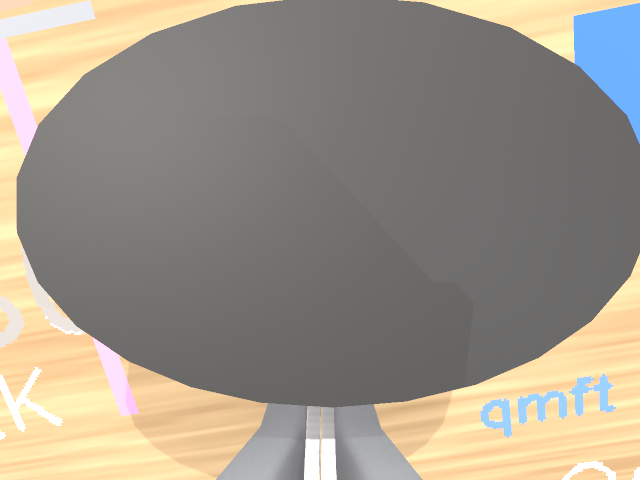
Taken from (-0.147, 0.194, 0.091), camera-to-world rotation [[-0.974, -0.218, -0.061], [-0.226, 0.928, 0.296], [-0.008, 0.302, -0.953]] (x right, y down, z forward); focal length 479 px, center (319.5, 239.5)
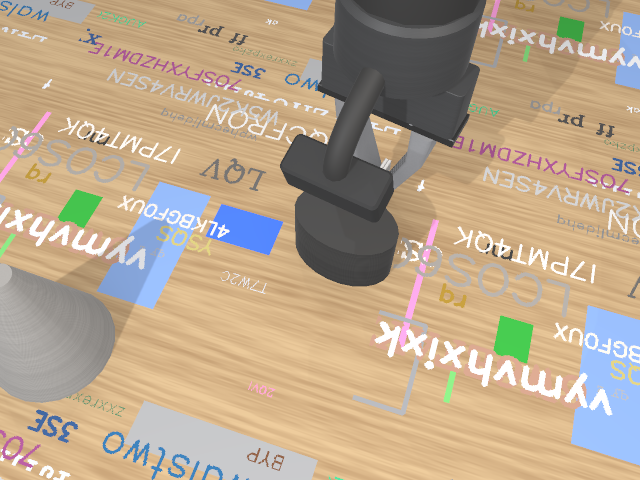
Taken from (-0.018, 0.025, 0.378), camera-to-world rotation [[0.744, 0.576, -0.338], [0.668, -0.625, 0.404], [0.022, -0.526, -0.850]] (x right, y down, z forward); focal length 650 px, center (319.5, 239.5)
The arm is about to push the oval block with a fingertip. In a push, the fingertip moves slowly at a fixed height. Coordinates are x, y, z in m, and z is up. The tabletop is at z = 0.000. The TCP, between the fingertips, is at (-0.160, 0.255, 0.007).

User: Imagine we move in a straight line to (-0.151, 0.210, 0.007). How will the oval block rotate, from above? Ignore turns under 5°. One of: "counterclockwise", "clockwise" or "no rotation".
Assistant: no rotation

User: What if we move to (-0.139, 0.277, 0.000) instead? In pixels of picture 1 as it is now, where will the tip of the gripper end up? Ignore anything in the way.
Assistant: (209, 447)
